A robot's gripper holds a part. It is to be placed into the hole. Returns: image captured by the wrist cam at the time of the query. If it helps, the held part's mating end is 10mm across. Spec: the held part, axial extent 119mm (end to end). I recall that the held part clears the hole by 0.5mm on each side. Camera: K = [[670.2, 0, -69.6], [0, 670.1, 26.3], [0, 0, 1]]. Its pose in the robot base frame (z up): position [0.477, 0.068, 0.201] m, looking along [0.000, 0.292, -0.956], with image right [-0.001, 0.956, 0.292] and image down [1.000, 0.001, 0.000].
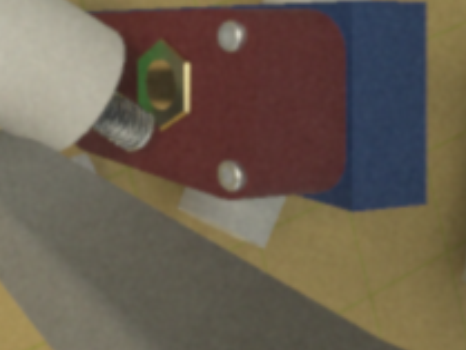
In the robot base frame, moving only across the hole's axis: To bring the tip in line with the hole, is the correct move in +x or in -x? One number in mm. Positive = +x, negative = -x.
-11

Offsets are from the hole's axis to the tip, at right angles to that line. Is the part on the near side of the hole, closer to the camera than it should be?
No

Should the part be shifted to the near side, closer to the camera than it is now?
Yes

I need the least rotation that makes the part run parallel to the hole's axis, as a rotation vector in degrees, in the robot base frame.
[-2, 0, 31]

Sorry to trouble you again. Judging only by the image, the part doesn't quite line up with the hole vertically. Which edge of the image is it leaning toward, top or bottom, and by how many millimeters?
Bottom, 10 mm

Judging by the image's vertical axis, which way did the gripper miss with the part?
Down

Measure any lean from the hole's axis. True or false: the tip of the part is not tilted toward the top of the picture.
True

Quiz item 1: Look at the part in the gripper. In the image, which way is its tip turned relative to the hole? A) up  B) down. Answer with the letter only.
B

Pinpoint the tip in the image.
(139, 132)

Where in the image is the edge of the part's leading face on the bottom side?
(131, 151)

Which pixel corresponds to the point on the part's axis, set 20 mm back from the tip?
(70, 88)

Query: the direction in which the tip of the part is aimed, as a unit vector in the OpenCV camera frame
[0.83, 0.52, 0.22]

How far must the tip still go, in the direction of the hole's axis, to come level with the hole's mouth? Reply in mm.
3 mm

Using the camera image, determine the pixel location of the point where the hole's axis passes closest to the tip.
(150, 84)

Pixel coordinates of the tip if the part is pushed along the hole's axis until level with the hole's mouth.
(148, 131)

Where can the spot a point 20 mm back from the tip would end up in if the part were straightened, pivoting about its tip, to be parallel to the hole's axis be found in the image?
(59, 136)
